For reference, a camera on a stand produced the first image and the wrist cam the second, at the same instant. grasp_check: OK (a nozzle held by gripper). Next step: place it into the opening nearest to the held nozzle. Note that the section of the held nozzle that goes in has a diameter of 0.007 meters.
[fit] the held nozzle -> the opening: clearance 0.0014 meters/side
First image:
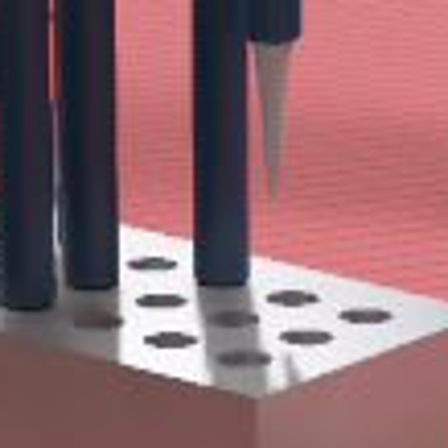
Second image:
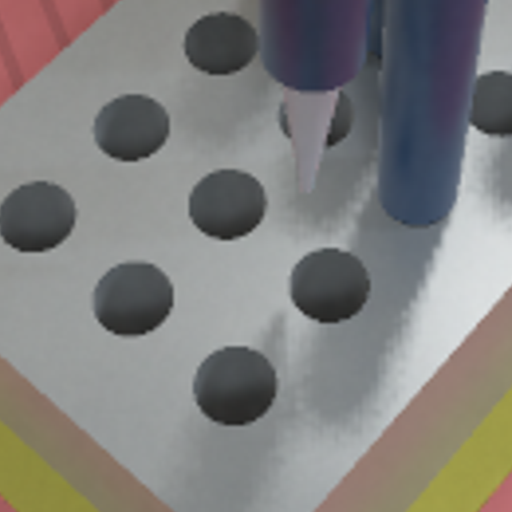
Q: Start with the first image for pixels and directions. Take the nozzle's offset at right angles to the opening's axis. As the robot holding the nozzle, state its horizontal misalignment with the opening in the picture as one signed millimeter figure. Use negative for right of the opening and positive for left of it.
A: +3.5 mm
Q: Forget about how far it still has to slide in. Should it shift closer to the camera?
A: No
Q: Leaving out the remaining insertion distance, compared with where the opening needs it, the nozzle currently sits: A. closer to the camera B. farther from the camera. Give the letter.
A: A
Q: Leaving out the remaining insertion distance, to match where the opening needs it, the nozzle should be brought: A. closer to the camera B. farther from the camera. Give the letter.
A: B
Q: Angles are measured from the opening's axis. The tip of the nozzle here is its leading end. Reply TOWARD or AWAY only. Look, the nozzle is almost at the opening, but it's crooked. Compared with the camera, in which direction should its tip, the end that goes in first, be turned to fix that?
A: AWAY
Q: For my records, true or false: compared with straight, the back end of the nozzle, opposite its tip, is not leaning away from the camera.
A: False
